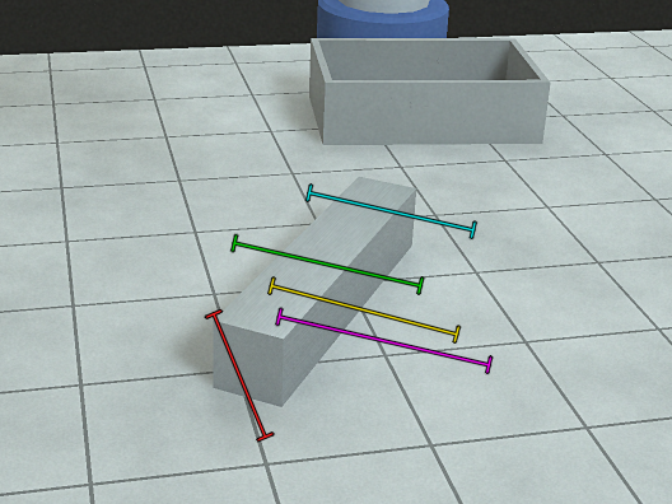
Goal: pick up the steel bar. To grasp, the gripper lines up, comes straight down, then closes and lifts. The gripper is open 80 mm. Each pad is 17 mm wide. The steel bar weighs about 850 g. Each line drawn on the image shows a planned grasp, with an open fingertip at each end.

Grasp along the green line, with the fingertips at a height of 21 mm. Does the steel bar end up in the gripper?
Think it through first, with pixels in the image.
Open fingertips: (234, 243) and (420, 285)
Way in: clear.
The fingers overlap it by 7 mm from their tips.
Width at the pads: 27 mm
Once gripped, the pads press on it head-on.
Weight: about 850 g
Center of mass: (324, 278), 1 mm horizontally from the middle of where it's gripped
The pads can hold that.
Answer: Yes.
